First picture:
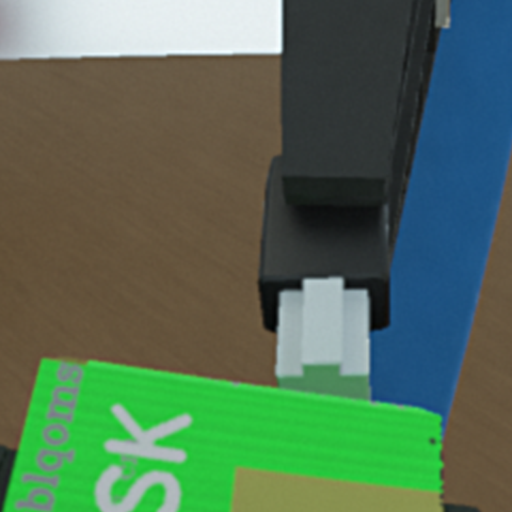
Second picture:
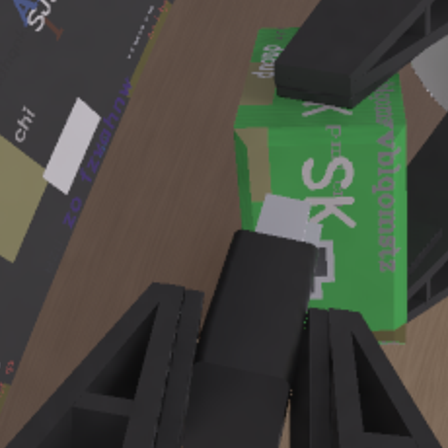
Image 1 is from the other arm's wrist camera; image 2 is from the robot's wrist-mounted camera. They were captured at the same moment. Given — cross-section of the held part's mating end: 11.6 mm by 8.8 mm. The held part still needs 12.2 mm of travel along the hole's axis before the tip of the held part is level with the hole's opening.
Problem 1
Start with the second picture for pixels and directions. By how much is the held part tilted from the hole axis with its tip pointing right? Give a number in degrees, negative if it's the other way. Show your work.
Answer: Tip at (283, 230)
30 mm back along its center line: (250, 358)
If it were straight, that would be at (269, 353)
The difference has a component of 19.3 px left
At about 8.28 px/mm, that's 19.3 / 8.28 = 2.3 mm
Its tail end leans asin(2.3 / 30) = 4° that way, so its tip points right
Final answer: 4
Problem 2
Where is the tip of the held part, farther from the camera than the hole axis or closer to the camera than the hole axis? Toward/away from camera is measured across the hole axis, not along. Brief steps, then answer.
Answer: The second picture: tip at (283, 230), hole at (291, 262)
The first picture: tip at (323, 391), hole at (210, 459)
Let g be the gap along the axis, d the offset away from the second picture's camera, and s the offset to the right in the second picture
s ≈ -1.8 mm
In the second picture it looks -4.6 mm out along the axis: 0.53 g + 0.85 d + 0.01 s = -4.6
In the first picture it looks 10.5 mm out along the axis: 0.86 g - 0.07 d + 0.5 s = 10.5
Solving: g = 12.2 mm, d = -13.0 mm
Final answer: closer
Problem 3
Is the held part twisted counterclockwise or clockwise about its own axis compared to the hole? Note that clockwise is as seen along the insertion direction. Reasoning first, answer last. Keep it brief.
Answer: Across its tip, its midline runs from (253, 224) to (312, 236)
Matched to the hole, that would run from (253, 229) to (312, 230)
So it's rolled about 12° clockwise
Final answer: clockwise
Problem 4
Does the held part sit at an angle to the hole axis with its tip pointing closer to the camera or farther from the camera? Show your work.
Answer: Tip at (283, 230)
30 mm back along its center line: (250, 358)
If it were straight, that would be at (269, 353)
The difference has a component of 7.7 px farther from the camera
At about 6.48 px/mm, that's 7.7 / 6.48 = 1.2 mm
Its tail end leans asin(1.2 / 30) = 2° that way, so its tip points closer to the camera
Final answer: closer
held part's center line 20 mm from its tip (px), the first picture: (325, 280)
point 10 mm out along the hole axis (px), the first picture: (219, 391)
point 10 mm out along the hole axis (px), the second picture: (288, 296)
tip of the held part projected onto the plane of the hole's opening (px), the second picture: (287, 192)
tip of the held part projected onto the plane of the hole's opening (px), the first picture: (318, 474)
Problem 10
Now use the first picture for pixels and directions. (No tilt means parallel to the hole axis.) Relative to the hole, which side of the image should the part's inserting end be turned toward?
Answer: Left
